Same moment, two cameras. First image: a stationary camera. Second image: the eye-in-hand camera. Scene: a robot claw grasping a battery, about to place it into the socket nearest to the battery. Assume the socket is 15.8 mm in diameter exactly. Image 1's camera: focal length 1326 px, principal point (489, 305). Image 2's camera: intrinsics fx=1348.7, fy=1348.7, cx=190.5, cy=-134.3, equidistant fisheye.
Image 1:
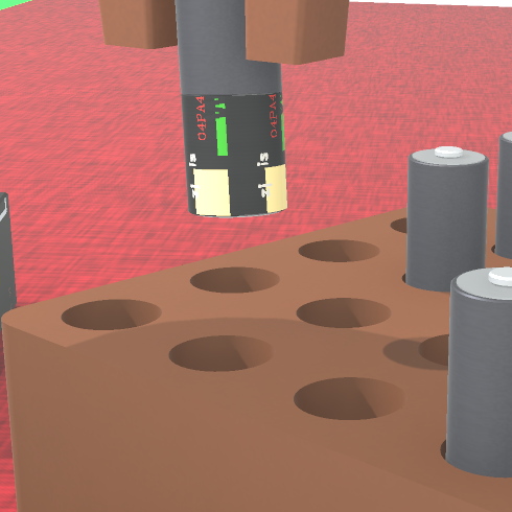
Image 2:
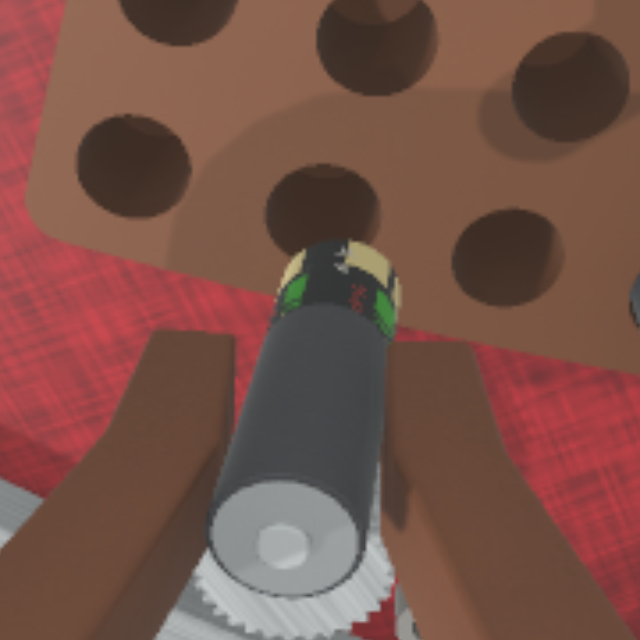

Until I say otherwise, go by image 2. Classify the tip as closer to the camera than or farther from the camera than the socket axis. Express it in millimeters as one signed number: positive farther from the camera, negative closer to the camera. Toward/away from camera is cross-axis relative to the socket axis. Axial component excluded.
-1

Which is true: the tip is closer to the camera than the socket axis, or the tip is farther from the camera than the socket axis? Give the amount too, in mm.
1 mm closer

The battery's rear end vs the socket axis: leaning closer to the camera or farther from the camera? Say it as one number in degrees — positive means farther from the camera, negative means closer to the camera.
-4

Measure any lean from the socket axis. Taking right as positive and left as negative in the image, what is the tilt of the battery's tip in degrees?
5°

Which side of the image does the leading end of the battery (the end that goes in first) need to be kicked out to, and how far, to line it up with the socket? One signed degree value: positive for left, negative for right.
5°

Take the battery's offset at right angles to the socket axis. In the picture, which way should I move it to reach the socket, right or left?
left
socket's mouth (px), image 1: (222, 352)
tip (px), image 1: (238, 211)
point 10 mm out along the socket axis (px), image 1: (220, 289)
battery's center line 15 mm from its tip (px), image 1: (232, 107)
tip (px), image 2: (341, 291)
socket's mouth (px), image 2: (323, 216)
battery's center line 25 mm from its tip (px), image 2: (317, 397)
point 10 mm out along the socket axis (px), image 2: (321, 252)
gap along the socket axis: 22 mm
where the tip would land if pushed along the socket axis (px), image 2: (342, 207)
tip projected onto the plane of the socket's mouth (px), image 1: (242, 352)

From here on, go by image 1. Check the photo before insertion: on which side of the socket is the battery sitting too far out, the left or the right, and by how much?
The right, 3 mm

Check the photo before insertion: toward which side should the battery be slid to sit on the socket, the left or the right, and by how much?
The left, 3 mm
